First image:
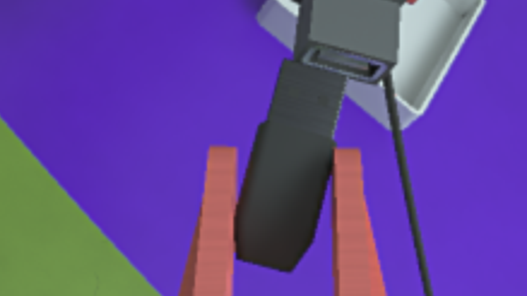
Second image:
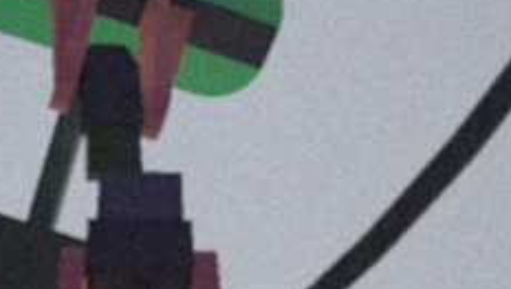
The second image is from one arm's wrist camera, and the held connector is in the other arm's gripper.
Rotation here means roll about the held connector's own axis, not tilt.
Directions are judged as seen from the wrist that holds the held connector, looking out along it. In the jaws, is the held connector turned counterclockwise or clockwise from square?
Clockwise

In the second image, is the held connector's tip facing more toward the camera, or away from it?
Toward
